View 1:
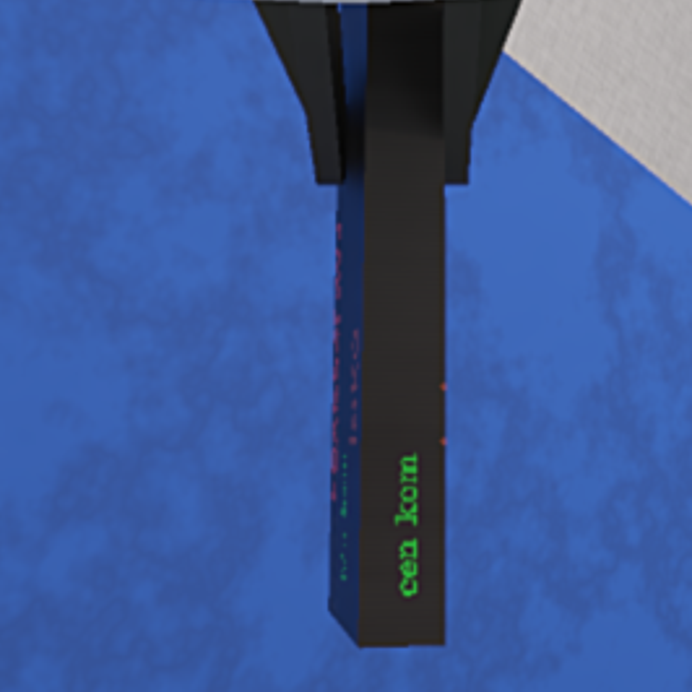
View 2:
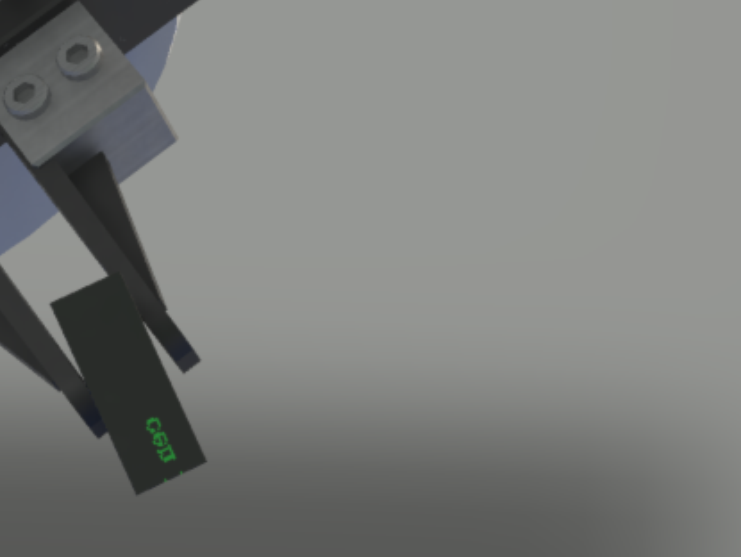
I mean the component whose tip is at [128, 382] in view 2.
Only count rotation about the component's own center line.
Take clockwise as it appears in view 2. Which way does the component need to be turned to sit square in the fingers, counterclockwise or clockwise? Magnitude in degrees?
12° counterclockwise
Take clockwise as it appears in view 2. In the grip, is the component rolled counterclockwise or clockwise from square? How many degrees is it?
12° clockwise
